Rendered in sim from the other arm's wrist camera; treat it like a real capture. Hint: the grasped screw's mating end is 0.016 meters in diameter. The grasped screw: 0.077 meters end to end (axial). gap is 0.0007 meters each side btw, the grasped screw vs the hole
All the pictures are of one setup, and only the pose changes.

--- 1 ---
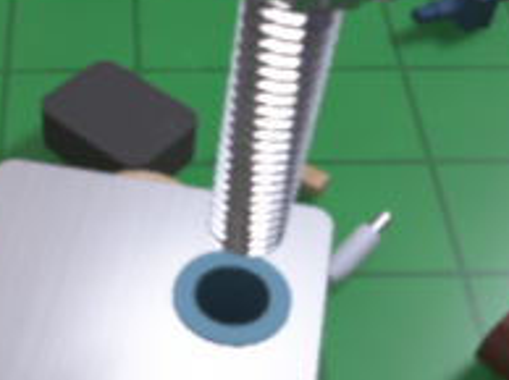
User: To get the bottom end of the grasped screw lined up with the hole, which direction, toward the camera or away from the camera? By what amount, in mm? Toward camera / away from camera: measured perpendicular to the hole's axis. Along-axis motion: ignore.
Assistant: 0 mm

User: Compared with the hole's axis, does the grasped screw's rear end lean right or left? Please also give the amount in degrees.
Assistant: 0 degrees

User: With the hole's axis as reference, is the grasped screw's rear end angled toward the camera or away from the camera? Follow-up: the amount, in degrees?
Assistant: 0 degrees

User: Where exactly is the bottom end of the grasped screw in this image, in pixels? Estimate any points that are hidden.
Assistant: [246, 229]

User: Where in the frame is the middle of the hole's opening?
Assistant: [232, 295]

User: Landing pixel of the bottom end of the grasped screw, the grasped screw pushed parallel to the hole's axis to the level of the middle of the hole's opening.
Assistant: [233, 295]

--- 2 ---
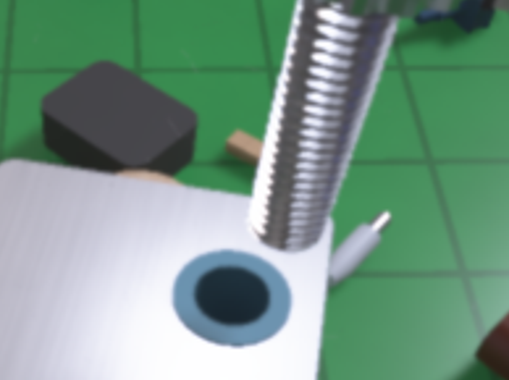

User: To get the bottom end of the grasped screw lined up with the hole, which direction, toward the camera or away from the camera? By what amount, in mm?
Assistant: 4 mm toward

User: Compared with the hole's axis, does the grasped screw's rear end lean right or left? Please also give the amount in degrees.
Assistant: 1 degree right

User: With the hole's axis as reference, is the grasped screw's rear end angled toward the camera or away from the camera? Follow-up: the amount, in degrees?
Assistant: 2 degrees toward

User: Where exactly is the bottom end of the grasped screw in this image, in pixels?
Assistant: [285, 224]

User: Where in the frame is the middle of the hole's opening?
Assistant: [232, 295]

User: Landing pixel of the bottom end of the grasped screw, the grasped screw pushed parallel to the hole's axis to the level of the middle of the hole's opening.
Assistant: [270, 288]

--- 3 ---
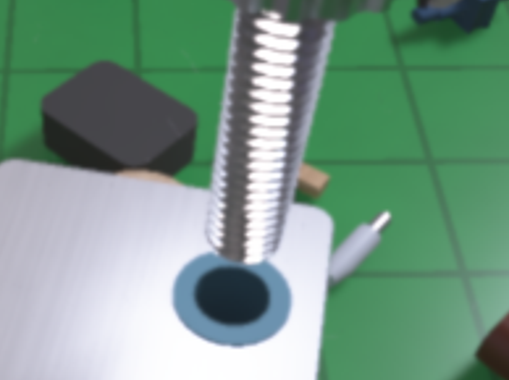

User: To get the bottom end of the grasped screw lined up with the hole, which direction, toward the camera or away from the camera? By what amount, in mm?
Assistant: 0 mm

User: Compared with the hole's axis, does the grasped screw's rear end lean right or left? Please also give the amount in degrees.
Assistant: 0 degrees

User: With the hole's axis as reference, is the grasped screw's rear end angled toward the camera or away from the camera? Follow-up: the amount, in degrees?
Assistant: 0 degrees

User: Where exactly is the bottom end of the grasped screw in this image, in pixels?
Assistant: [243, 236]

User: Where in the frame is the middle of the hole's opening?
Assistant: [232, 295]

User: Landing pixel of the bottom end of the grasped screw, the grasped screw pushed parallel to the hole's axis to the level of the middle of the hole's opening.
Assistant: [232, 295]
